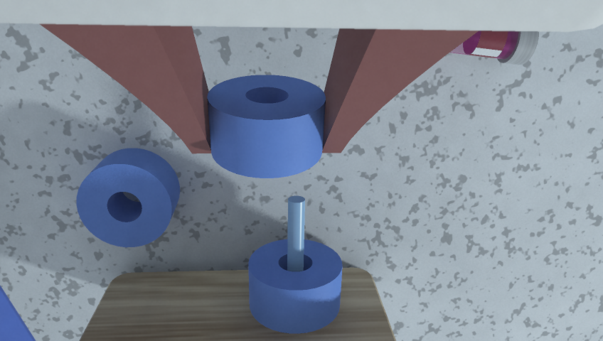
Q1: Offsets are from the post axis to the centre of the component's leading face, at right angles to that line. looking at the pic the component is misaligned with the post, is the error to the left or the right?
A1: to the left

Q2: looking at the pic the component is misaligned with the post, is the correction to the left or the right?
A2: to the right

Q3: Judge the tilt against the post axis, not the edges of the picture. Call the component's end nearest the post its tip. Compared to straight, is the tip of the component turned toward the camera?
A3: No

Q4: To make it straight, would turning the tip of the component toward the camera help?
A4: Yes

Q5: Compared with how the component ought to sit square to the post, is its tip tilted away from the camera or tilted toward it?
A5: Away from the camera

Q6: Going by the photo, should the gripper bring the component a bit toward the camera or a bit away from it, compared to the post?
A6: A bit away from the camera, 9 mm.

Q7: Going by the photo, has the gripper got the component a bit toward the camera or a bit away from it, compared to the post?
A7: A bit toward the camera, 9 mm.
